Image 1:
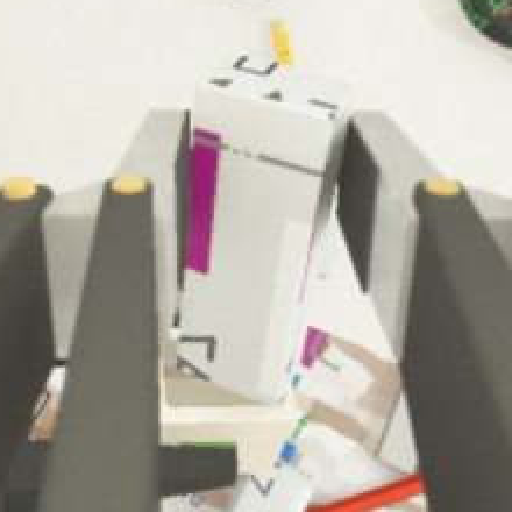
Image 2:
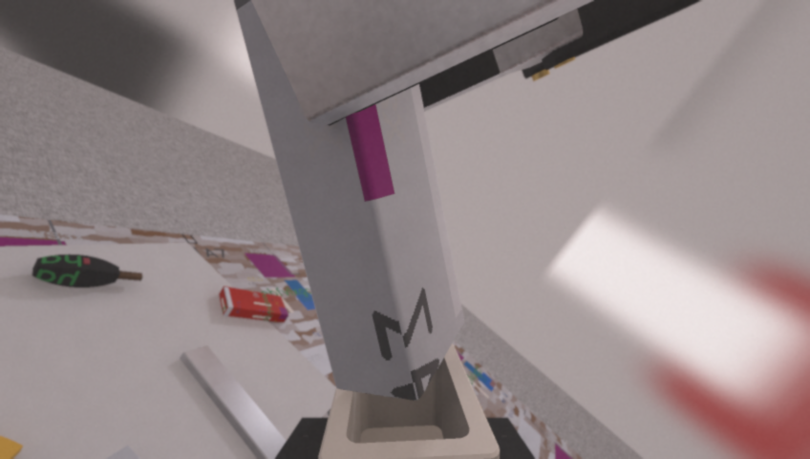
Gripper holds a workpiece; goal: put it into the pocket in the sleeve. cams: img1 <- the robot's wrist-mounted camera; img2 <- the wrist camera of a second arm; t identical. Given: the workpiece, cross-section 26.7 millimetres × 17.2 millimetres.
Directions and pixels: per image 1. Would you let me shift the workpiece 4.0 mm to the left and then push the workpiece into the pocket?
No. Tilt the workpiece's tail end 5° to the right and 11° toward the viewer, pivoting on its leading end. Roll it 30° anticlockwise, as seen from its tail end. Then make that move, and slide it straight in.

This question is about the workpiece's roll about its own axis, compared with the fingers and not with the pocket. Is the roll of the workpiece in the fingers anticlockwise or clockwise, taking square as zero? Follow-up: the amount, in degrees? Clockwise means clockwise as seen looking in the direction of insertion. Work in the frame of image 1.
clockwise, 23°

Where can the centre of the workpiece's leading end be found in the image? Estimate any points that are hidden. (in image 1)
[239, 365]

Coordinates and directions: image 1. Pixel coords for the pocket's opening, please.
[220, 371]

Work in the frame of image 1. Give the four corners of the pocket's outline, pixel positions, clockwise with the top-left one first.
[161, 338], [271, 337], [282, 405], [164, 408]

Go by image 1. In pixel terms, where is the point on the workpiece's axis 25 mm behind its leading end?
[249, 288]

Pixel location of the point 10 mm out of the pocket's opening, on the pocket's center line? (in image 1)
[226, 349]

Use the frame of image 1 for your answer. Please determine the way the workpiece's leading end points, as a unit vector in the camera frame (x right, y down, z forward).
[-0.08, 0.83, 0.55]

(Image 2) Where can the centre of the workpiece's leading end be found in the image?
[407, 352]

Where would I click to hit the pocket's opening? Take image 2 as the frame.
[404, 384]

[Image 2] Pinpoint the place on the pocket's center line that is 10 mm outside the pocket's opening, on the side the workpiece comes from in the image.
[403, 334]

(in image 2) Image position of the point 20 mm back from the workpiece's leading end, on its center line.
[386, 258]

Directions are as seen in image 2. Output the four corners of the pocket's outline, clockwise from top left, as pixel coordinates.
[360, 349], [440, 347], [472, 437], [344, 444]

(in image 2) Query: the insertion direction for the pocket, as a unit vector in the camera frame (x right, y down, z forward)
[0.00, 0.99, 0.11]

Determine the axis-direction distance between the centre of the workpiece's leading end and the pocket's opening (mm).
4.4 mm

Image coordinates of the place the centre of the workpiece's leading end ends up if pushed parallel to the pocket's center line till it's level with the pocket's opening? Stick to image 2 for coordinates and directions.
[407, 372]

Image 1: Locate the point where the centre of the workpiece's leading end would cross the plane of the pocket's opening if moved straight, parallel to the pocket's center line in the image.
[236, 374]

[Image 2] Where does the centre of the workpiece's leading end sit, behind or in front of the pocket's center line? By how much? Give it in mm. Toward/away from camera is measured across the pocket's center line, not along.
behind, 4.0 mm

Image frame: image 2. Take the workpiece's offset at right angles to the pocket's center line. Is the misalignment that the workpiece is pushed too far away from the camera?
Yes
